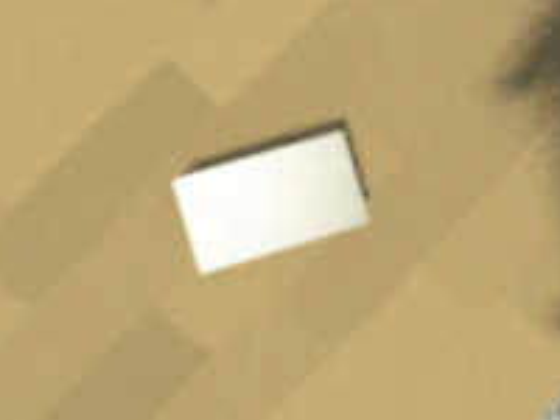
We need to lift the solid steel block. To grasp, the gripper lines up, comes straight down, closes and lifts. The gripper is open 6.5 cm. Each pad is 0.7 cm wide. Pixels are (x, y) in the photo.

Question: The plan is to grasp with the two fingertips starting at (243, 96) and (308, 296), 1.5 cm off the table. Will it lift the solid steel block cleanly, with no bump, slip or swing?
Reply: Yes.
